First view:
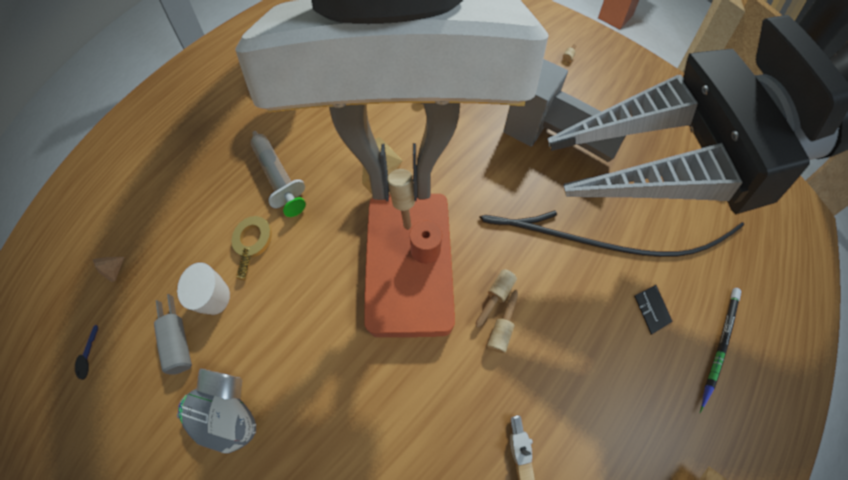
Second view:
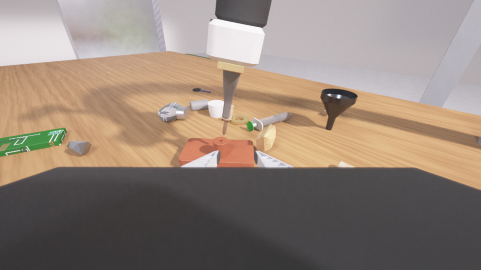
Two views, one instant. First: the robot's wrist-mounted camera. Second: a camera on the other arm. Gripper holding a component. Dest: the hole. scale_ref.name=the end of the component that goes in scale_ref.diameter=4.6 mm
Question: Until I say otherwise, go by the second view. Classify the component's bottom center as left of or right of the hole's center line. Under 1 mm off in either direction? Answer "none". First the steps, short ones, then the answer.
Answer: Bottom at x=223, y=134, hole at x=220, y=140
Gap along the axis ≈ 2.0 mm
Pushed straight in, it lands at x=223, y=136
Its miss has a component of 3.3 px right
Scale that way ≈ 0.8 px/mm
Offset = 3.3 / 0.8 = 4.1 mm
Answer: Right

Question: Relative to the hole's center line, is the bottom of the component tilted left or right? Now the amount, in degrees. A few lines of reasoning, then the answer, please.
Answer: Bottom at x=223, y=134
20 mm back along its center line: x=226, y=120
If it were straight, that would be at x=223, y=120
The difference has a component of 2.8 px right
At about 0.83 px/mm, that's 2.8 / 0.83 = 3.4 mm
Its rear end leans asin(3.4 / 20) = 10° that way, so its bottom points left
Answer: Left, 10 degrees

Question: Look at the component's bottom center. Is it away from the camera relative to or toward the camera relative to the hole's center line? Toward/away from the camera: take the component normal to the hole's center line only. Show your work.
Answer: The second view: bottom at x=223, y=134, hole at x=220, y=140
The first view: bottom at x=407, y=228, hole at x=425, y=234
Let g be the gap along the axis, d the offset away from the second view's camera, and s the offset to the right in the second view
s ≈ 4.1 mm
In the second view it looks 6.8 mm out along the axis: 0.84 g + 0.54 d - 0.01 s = 6.8
In the first view it looks -10.2 mm across the axis (right is positive): -0.99 d - 0.16 s = -10.2
Solving: g = 1.9 mm, d = 9.6 mm
Answer: Away

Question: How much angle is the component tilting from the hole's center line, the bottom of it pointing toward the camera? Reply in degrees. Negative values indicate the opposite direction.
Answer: 2
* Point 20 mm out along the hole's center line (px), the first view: x=426, y=217
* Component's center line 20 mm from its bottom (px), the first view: x=404, y=205
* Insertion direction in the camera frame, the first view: [0.00, 0.44, 0.90]
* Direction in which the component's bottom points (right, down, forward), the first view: [0.06, 0.58, 0.81]
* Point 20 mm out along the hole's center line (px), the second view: x=220, y=126
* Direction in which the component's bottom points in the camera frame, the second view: [-0.19, 0.87, 0.46]
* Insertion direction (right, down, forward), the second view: [-0.02, 0.86, 0.51]
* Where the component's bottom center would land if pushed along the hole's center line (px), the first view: x=408, y=230
